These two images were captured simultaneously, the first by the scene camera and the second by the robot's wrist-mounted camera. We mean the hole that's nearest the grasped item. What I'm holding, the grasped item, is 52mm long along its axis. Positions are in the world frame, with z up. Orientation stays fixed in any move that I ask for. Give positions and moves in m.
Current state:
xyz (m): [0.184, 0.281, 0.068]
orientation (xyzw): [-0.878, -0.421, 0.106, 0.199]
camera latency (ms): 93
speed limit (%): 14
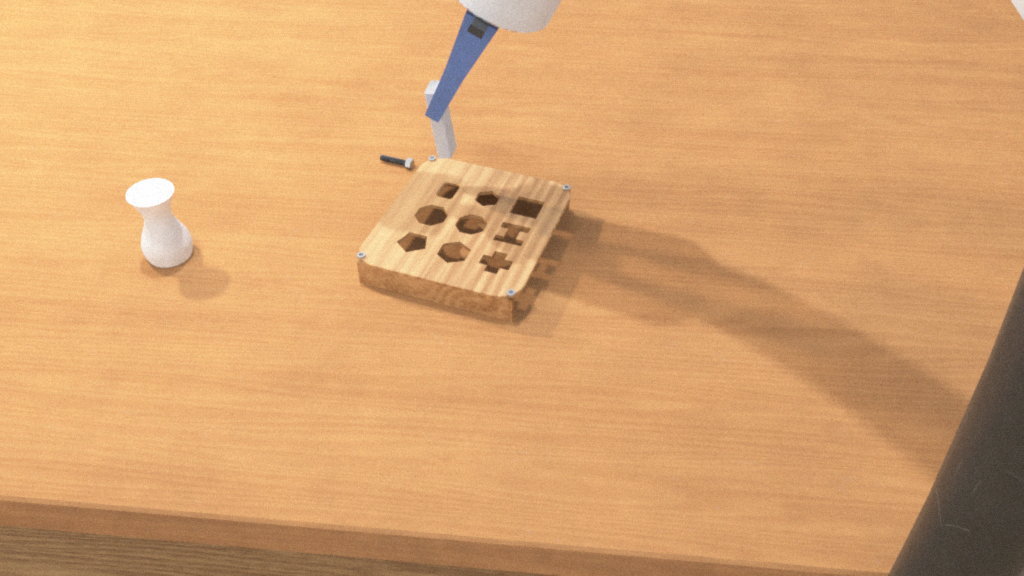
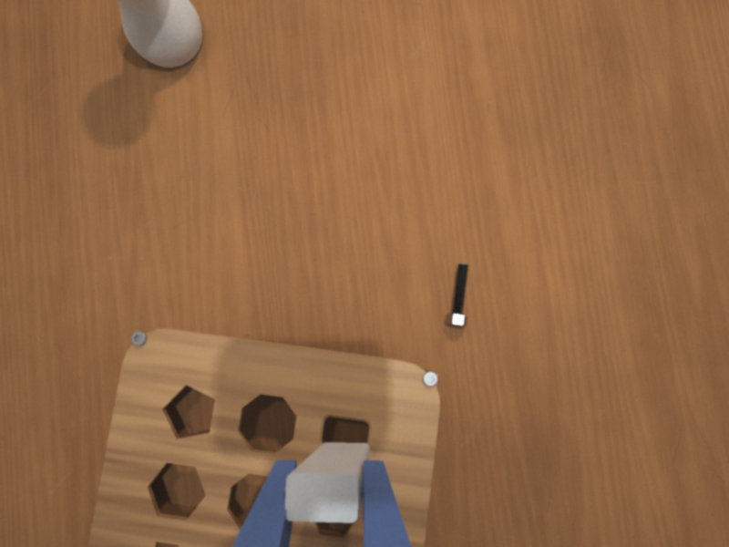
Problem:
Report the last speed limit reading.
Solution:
14%

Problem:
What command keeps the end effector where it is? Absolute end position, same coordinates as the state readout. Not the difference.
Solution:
[0.184, 0.281, 0.068]
